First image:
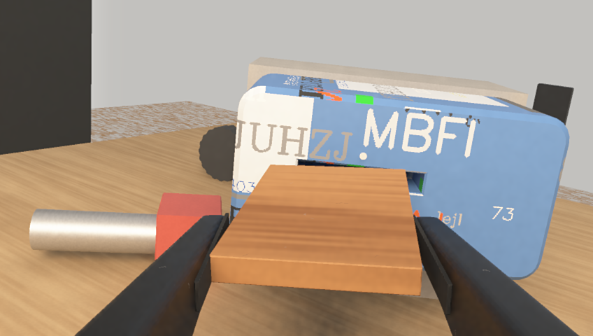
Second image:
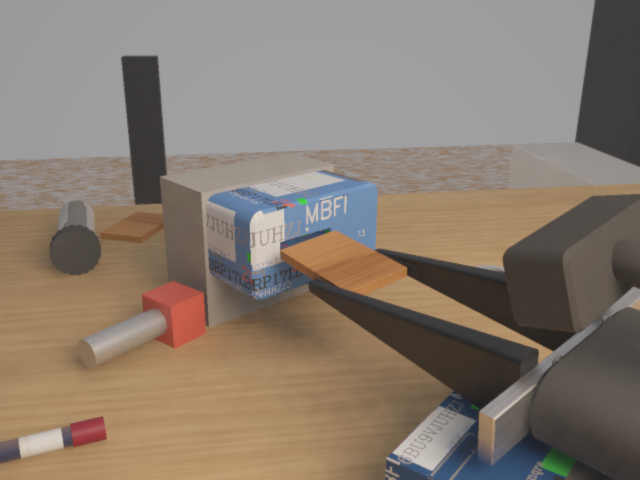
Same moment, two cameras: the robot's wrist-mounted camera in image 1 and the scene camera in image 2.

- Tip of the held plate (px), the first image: (336, 175)
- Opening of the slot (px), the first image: (360, 177)
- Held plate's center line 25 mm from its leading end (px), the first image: (328, 208)
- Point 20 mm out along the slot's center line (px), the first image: (367, 198)
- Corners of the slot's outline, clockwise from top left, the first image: (297, 160), (425, 174), (421, 193), (295, 180)
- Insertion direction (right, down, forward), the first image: [0.03, -0.25, 0.97]
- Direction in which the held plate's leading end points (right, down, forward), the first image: [0.14, -0.28, 0.95]
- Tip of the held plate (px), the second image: (308, 244)
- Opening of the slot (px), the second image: (306, 240)
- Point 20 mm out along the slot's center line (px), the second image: (331, 250)
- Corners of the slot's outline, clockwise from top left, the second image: (280, 242), (331, 227), (331, 237), (280, 253)
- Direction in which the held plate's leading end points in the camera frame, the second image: [-0.59, -0.32, 0.74]
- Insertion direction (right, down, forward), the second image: [-0.67, -0.26, 0.69]
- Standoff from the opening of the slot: 10.1 mm
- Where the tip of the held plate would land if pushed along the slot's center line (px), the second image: (296, 239)
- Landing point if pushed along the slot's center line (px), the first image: (334, 166)

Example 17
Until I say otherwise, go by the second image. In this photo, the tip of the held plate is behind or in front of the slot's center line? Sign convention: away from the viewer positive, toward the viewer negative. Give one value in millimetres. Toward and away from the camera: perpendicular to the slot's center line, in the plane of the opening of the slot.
-7.8

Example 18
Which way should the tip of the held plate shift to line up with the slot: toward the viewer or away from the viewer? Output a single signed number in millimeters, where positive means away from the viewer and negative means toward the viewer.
7.8

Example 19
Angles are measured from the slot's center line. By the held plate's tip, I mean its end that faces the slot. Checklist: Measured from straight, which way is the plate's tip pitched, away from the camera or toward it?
The tip is pitched 4.2° away from the camera.

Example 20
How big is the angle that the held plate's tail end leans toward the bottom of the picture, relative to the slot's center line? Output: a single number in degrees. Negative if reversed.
5.2

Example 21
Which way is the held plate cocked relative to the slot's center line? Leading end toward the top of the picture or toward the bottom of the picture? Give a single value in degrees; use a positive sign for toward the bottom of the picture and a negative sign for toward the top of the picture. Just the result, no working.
-5.2

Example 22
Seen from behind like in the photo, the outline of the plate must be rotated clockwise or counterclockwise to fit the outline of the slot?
clockwise

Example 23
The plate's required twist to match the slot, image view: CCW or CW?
CW
